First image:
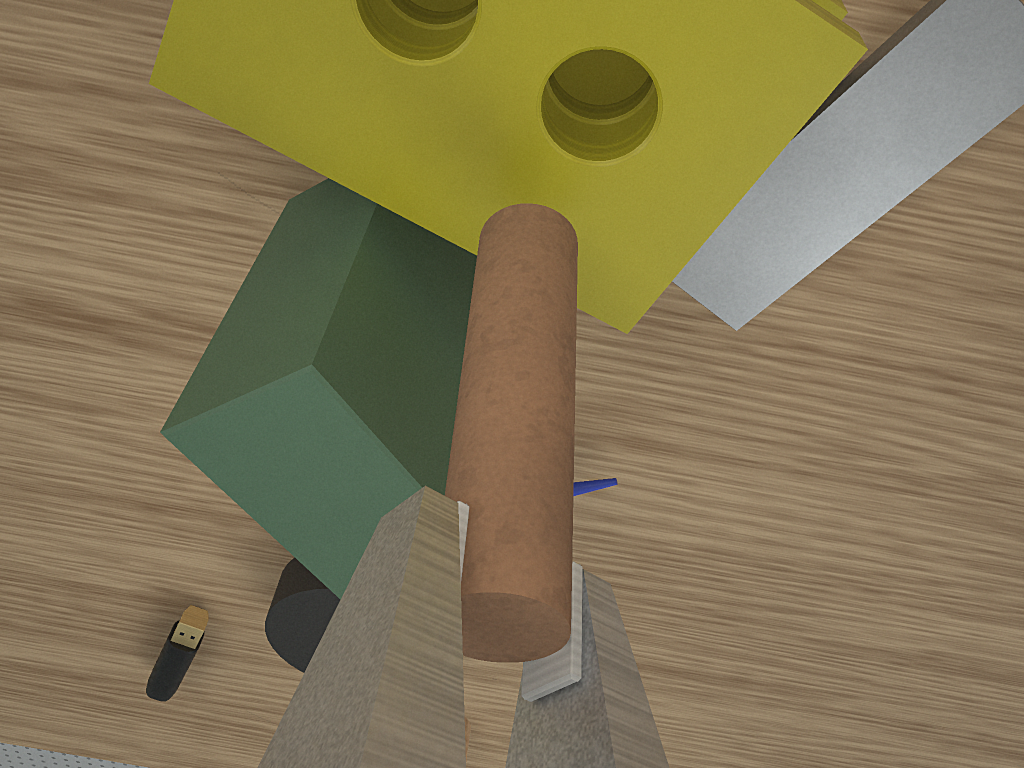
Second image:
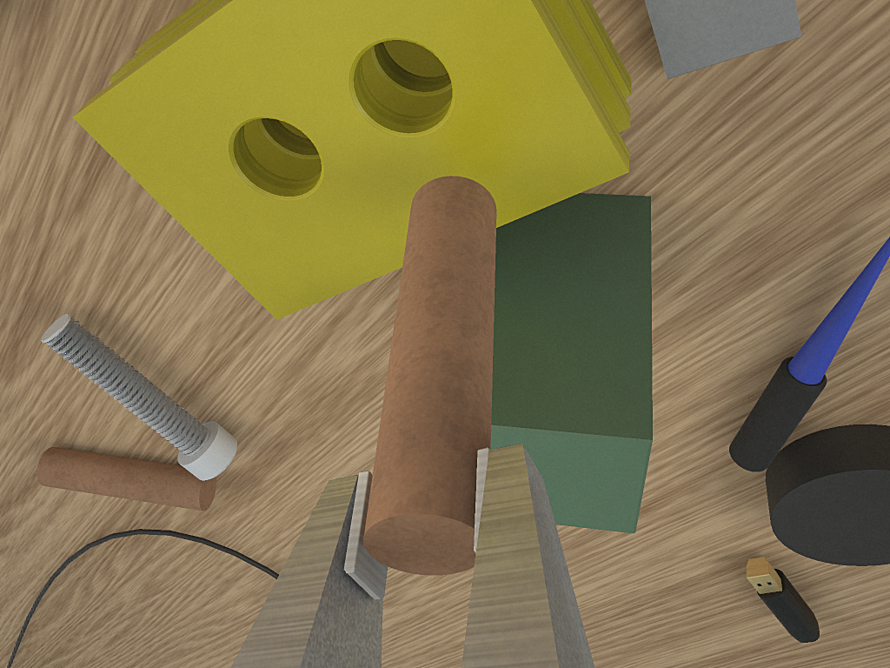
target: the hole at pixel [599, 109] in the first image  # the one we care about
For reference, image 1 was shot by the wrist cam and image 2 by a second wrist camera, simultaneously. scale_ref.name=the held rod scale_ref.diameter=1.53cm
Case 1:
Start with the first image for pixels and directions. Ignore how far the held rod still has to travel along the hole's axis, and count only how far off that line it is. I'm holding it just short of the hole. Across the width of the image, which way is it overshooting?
To the left.

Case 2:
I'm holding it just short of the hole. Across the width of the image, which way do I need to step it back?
To the right.

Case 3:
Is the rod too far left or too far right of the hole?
left

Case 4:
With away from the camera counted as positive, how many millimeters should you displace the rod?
-18 mm

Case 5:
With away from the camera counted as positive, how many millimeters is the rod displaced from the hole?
18 mm

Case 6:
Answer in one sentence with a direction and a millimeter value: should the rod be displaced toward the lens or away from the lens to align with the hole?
It should be displaced 18 mm toward the lens.

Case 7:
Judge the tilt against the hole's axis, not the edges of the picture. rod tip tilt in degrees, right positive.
-2

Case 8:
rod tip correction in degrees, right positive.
2

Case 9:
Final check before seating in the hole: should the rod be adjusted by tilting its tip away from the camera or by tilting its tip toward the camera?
It should be adjusted by tilting its tip 6° away from the camera.
